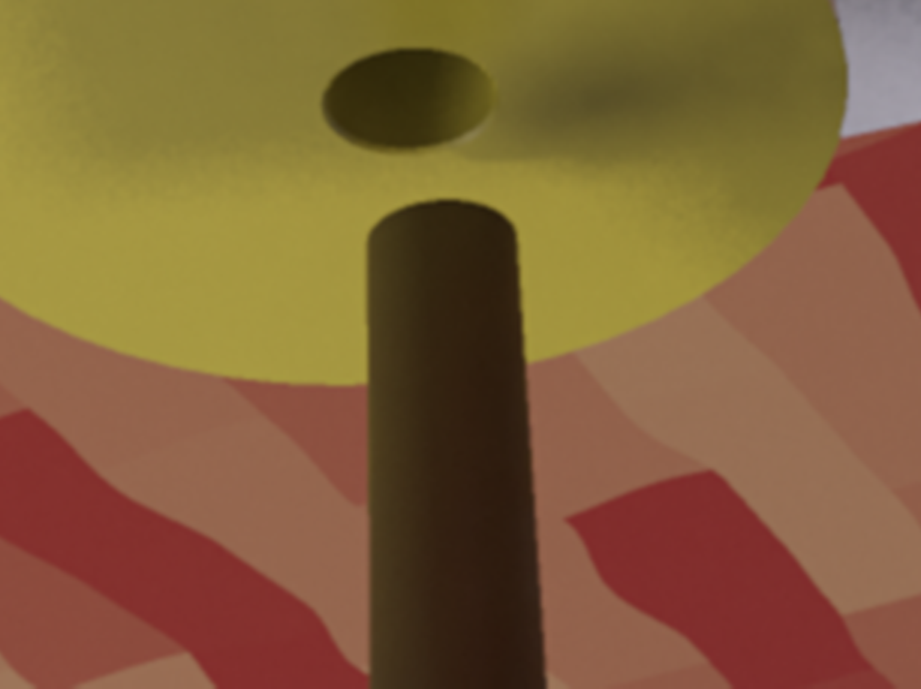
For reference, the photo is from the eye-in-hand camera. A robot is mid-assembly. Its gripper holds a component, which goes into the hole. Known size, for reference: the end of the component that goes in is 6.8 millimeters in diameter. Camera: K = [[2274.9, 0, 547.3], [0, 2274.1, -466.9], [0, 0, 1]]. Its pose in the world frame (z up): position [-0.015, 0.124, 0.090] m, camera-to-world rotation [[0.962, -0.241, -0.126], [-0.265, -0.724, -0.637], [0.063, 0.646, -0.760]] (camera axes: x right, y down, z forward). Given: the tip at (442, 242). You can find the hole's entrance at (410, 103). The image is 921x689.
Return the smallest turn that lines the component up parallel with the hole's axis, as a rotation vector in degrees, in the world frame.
[0, 0, 0]
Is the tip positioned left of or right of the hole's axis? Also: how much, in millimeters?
1.3 mm right
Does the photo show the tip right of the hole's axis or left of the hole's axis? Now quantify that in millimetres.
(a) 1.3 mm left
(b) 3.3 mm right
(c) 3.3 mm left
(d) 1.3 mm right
d
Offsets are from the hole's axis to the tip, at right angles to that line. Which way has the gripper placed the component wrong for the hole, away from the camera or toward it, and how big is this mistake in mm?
Away from the camera, 1.9 mm.
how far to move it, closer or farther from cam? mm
closer, 1.9 mm
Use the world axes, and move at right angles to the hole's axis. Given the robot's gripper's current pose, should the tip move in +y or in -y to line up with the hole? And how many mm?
2.2 mm +y
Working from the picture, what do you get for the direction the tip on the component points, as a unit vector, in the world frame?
[0.00, 0.00, -1.00]
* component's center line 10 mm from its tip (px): (450, 455)
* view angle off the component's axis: 58°
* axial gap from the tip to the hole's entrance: 6.2 mm
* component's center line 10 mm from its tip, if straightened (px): (448, 455)
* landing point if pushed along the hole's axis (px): (438, 126)
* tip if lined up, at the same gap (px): (413, 219)
